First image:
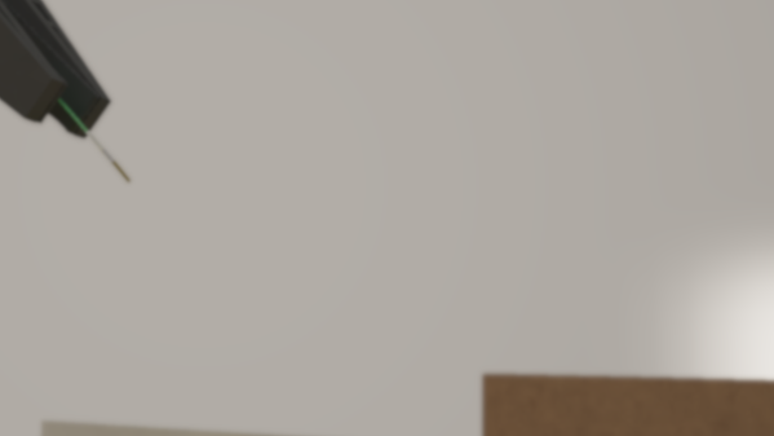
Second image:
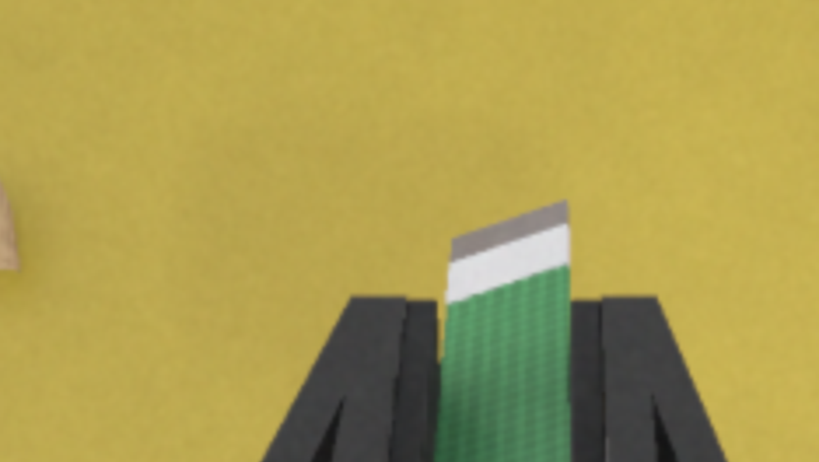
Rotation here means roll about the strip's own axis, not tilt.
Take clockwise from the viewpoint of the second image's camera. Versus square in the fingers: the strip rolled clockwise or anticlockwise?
Anticlockwise
